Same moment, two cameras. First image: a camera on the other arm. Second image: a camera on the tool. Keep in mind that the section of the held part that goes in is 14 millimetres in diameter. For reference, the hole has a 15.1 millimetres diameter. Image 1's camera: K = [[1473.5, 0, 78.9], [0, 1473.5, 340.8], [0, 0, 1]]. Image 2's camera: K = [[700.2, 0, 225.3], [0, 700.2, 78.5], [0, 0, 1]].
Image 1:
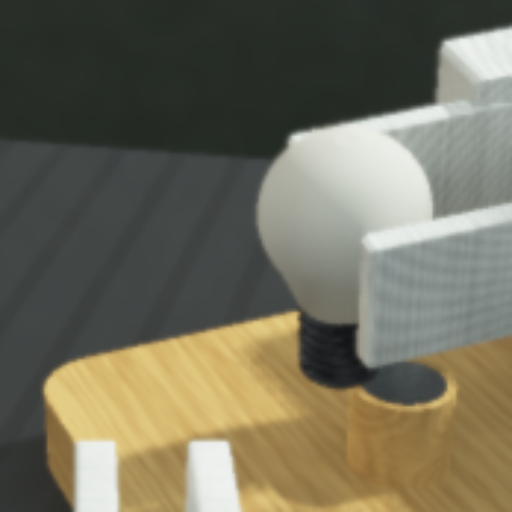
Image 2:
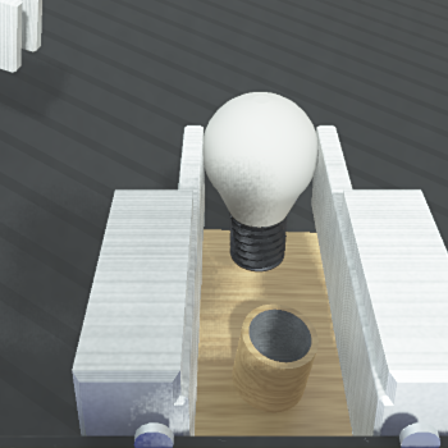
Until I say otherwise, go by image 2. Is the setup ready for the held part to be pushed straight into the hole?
No. Swing the held part's top 8.7° right and 2.4° to the near side, pivoting on its lower end. Move the held part 9.9 mm right and 13.4 mm to the near side. Then guide it straight in.
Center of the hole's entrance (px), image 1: (403, 382)
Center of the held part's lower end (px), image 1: (339, 364)
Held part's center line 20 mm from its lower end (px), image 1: (342, 267)
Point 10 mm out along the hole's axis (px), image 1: (407, 333)
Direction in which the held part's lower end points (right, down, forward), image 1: [0.08, 0.78, 0.62]
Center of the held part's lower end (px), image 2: (257, 254)
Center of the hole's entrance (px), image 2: (280, 334)
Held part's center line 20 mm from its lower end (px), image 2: (259, 187)
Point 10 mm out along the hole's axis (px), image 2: (287, 306)
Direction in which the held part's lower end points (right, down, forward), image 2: [0.00, 0.89, 0.45]
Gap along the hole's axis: 10.1 mm
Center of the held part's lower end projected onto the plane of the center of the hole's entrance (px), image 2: (251, 282)
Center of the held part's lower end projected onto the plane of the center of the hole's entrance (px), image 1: (336, 416)
